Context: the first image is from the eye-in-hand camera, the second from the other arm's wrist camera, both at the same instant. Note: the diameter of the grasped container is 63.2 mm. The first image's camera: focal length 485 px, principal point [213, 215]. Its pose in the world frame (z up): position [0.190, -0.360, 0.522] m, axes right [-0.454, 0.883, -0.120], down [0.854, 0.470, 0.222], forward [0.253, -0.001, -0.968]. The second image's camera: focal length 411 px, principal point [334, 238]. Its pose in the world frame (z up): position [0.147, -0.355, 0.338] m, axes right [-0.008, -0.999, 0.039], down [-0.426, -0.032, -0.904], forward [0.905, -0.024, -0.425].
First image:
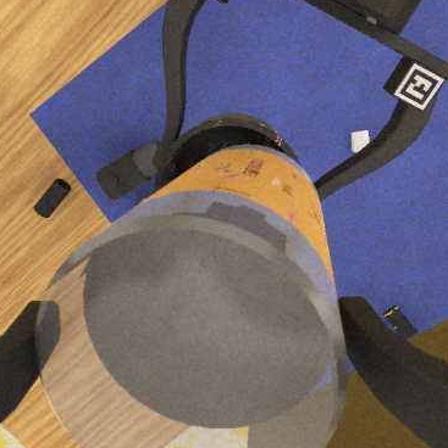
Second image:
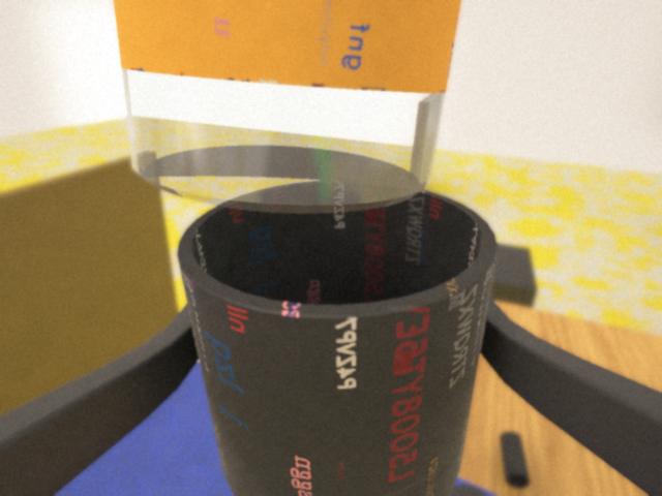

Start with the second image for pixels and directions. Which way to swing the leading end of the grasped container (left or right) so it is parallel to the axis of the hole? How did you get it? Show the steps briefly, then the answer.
Leading end at [288, 169]
30 mm back along its center line: [292, 19]
If it were straight, that would be at [277, 18]
The difference has a component of 15.4 px right
At about 5.14 px/mm, that's 15.4 / 5.14 = 3.0 mm
Its rear end leans asin(3.0 / 30) = 6° that way, so its leading end points left
So: Right
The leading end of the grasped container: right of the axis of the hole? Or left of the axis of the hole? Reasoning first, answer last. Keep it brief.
Leading end at [288, 169], hole at [336, 225]
Gap along the axis ≈ 13.6 mm
Pushed straight in, it lands at [292, 224]
Its miss has a component of 44.1 px left
Scale that way ≈ 4.2 px/mm
Offset = 44.1 / 4.2 = 10.5 mm
So: Left
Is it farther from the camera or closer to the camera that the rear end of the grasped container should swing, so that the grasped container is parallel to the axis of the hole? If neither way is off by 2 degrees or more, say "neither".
Closer
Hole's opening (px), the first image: [229, 196]
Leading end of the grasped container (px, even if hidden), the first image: [248, 215]
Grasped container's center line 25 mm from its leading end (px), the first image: [242, 230]
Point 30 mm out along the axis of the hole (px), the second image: [333, 91]
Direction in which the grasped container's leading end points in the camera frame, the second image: [-0.07, 0.92, 0.38]
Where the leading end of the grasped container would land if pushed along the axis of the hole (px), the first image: [248, 208]
